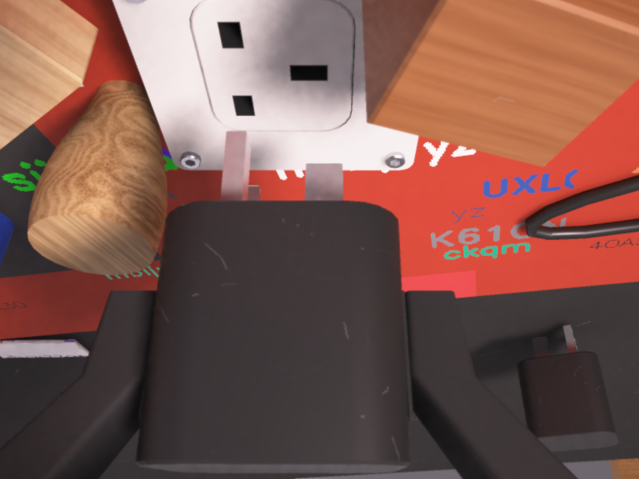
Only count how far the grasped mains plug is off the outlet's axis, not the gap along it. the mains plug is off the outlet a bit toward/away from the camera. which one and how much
away, 1 mm
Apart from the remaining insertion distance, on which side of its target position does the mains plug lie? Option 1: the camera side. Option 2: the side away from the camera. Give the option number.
2
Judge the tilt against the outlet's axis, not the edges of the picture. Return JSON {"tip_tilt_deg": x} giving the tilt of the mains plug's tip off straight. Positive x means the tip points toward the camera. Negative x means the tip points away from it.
{"tip_tilt_deg": 7}
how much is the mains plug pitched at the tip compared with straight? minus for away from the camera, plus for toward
+7°
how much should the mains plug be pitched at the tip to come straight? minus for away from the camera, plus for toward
-7°
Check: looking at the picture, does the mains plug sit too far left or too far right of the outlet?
Too far right
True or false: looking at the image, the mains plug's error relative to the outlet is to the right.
True
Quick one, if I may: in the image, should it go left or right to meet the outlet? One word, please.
left
